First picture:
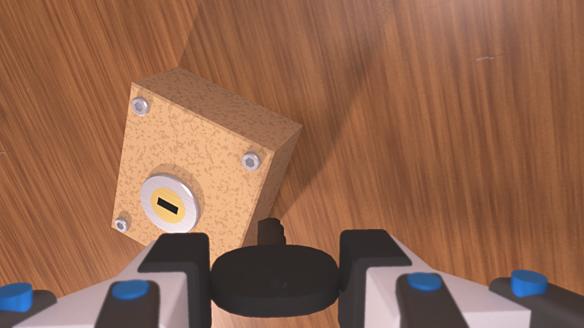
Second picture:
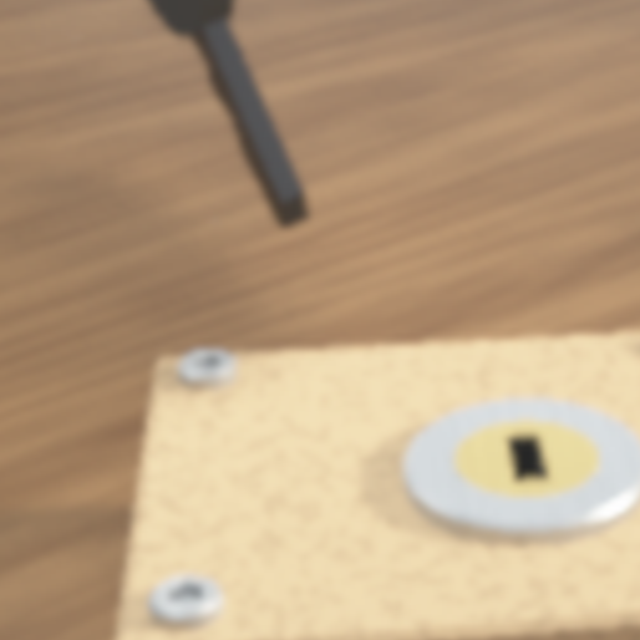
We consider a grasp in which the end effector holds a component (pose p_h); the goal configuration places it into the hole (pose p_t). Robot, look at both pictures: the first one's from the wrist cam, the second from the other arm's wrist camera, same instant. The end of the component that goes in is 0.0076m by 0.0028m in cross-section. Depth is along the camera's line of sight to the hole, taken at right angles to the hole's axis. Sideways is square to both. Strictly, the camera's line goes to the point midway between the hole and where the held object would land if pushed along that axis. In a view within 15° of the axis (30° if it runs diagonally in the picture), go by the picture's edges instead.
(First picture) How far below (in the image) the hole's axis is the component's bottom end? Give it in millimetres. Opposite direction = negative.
+26.0
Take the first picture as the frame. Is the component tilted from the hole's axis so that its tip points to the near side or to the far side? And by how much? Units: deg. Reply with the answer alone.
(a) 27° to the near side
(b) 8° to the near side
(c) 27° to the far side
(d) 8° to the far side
c
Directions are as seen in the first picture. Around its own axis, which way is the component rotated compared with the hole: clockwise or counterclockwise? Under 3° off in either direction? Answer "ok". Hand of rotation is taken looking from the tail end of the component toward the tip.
counterclockwise
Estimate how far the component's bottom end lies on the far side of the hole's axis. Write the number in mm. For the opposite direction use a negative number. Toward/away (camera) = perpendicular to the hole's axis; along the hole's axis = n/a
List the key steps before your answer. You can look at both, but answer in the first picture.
The first picture: tip at [271, 222], hole at [167, 205]
The second picture: tip at [295, 224], hole at [527, 457]
Let g be the gap along the axis, d the offset away from the first picture's camera, and s the offset downward in the first picture
s ≈ 26.0 mm
In the first picture it looks -18.8 mm out along the axis: 0.73 g + 0.68 d - 0.08 s = -18.8
In the second picture it looks -24.9 mm across the axis (right is positive): 0.96 d + 0.27 s = -24.9
Solving: g = 8.1 mm, d = -33.2 mm
Answer: -33.2
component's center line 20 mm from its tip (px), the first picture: [273, 248]
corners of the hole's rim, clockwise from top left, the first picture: [158, 196], [178, 207], [176, 214], [156, 204]
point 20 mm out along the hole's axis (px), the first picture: [128, 237]
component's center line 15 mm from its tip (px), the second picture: [237, 94]
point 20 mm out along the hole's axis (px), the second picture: [528, 262]
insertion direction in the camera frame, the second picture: [-0.03, 0.90, 0.43]
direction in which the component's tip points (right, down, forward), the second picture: [0.38, 0.91, 0.18]
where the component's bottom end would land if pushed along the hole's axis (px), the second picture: [299, 293]
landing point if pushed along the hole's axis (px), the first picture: [282, 208]
